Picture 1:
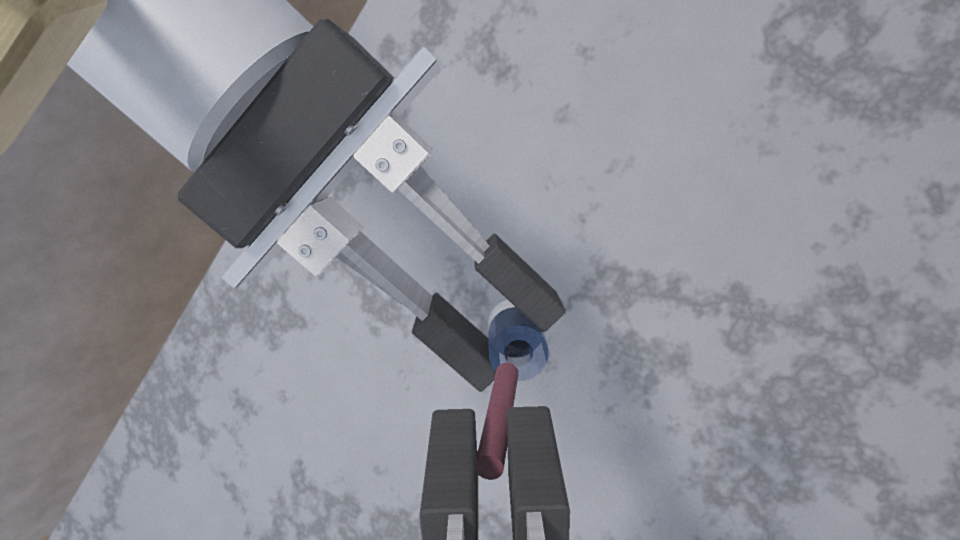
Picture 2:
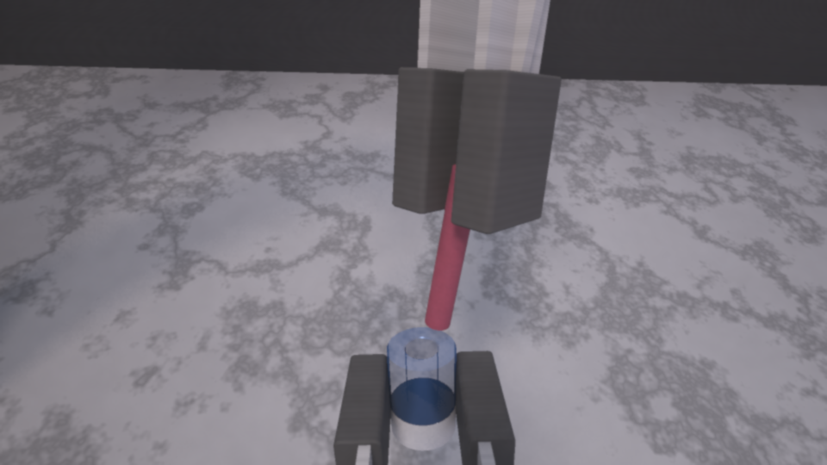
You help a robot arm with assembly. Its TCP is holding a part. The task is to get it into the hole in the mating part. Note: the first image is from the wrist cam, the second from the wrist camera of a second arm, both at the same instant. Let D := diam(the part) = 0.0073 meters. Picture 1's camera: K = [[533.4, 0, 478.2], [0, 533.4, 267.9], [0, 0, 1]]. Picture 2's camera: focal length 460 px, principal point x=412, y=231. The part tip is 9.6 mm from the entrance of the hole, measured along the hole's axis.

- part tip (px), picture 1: x=507, y=372
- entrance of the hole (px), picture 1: x=518, y=353
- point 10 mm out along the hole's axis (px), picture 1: x=520, y=366
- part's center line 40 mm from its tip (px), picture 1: x=491, y=453
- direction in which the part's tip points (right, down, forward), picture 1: [0.15, -0.33, 0.93]
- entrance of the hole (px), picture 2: x=421, y=347
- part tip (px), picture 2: x=437, y=322
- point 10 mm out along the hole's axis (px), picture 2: x=420, y=318
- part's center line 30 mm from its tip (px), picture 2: x=456, y=226
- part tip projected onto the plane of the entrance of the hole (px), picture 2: x=437, y=350
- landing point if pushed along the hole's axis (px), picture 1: x=506, y=360

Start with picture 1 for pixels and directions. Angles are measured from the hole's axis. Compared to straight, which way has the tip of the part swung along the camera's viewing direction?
Toward the camera

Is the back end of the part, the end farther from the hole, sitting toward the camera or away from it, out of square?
Away from it

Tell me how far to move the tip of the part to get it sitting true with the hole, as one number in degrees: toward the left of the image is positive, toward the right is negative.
9°

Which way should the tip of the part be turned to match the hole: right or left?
Left

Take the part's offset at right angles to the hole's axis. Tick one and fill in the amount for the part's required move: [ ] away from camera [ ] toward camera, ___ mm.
Toward camera, 2 mm

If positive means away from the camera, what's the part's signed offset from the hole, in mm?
+2 mm

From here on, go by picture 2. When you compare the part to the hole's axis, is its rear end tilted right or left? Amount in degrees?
right, 10°

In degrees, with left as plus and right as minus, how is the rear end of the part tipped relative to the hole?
-10°
